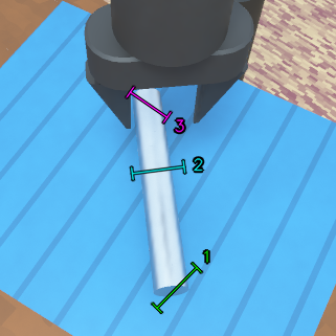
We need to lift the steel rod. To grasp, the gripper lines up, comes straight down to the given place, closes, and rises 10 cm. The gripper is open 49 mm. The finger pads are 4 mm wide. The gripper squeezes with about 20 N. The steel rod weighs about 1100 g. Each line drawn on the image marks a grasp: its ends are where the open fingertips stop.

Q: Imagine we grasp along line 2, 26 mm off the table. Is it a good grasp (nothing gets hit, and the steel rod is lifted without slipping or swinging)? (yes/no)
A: no
